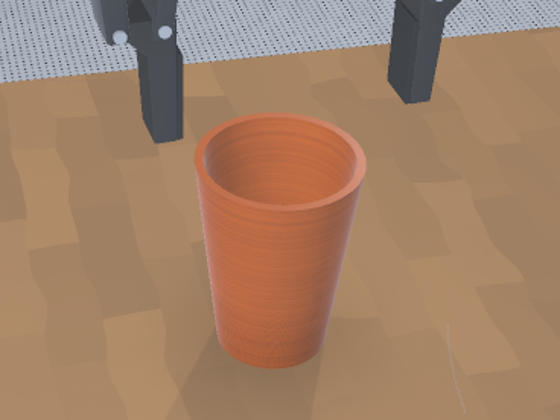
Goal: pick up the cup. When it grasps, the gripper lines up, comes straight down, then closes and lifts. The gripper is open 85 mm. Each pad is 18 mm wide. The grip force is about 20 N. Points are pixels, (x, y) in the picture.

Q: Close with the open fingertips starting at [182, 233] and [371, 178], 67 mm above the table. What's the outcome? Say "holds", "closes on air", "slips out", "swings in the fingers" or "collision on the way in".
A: holds
